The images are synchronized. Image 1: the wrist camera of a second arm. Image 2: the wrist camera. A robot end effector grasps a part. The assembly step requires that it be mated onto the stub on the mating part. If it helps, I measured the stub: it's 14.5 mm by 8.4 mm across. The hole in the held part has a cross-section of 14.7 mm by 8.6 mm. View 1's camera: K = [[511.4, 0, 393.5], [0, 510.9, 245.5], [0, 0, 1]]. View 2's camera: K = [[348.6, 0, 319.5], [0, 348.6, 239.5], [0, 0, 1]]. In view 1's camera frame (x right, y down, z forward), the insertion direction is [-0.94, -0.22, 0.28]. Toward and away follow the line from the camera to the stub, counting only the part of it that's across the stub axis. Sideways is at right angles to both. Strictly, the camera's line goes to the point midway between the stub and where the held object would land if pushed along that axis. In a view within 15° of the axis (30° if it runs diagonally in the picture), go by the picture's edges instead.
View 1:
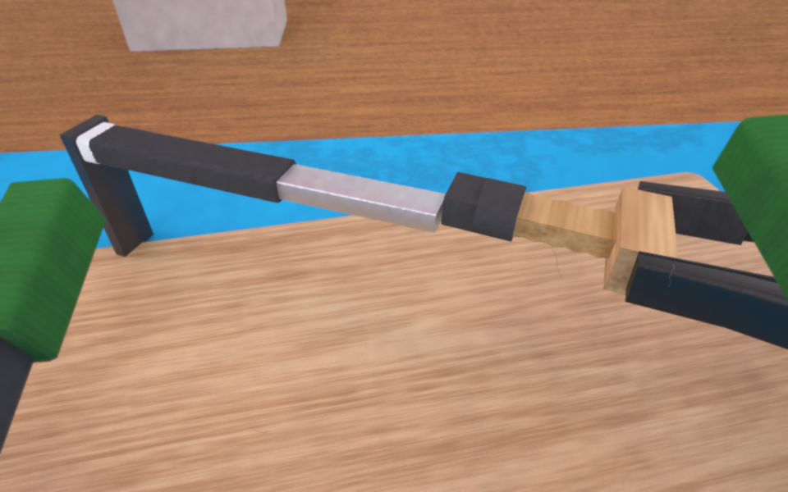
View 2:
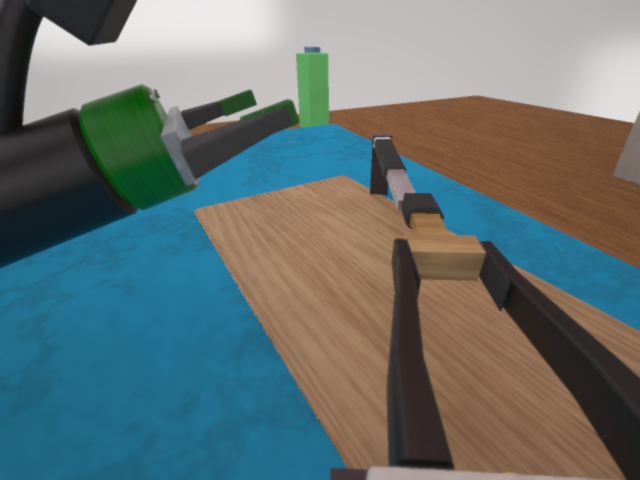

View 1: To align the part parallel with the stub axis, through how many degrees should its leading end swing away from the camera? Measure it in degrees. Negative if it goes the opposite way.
2

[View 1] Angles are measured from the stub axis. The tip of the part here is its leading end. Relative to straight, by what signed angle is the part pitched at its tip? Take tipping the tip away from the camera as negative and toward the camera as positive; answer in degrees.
+2°

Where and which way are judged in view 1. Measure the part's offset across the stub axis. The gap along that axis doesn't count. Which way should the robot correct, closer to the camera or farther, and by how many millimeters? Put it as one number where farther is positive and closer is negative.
-1.2 mm

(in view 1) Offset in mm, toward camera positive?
-1.2 mm

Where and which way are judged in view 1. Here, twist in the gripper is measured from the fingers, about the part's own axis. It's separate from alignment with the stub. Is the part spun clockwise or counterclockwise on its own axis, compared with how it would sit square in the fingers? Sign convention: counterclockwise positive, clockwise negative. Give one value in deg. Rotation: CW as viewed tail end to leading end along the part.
0

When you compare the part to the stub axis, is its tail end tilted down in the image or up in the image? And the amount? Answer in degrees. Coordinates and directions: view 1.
down, 2°

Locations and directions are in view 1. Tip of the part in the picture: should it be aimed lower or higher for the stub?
lower

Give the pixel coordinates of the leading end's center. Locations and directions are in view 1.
(449, 197)

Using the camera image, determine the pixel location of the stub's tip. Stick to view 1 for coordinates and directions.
(441, 213)

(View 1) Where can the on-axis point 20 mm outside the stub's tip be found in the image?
(495, 224)

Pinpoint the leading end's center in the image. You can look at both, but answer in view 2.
(416, 201)

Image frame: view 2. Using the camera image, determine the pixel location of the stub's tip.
(408, 205)

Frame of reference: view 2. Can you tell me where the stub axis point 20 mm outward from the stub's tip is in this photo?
(414, 218)

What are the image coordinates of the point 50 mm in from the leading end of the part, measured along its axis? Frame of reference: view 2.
(433, 240)

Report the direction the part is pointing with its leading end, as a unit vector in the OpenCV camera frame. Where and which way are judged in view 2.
[0.04, -0.54, 0.84]

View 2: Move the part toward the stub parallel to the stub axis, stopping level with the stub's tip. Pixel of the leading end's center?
(416, 200)

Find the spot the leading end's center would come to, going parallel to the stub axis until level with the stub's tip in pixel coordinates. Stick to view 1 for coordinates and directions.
(445, 196)
